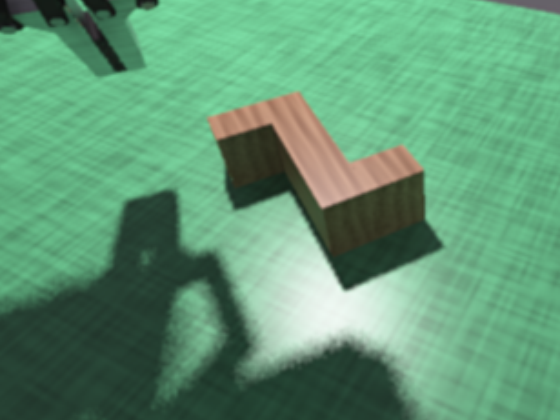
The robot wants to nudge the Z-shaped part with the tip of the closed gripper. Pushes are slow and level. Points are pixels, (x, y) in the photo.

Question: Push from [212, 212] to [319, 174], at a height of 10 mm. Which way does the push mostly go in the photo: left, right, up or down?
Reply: right

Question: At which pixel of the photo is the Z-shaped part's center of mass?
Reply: [314, 167]

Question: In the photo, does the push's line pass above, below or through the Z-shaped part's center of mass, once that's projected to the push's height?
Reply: Through it

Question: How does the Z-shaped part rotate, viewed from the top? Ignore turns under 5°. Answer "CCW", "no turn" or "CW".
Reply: no turn
